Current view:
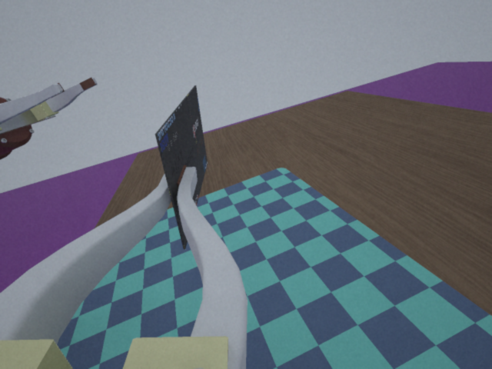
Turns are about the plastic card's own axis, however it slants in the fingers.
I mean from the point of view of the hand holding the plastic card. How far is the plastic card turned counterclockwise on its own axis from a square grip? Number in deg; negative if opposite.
3.7

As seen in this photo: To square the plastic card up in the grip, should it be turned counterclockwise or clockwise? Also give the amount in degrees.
3.7 degrees clockwise

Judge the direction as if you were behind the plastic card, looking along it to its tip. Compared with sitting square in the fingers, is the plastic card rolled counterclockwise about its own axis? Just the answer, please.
yes

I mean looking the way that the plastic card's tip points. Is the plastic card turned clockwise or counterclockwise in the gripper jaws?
counterclockwise
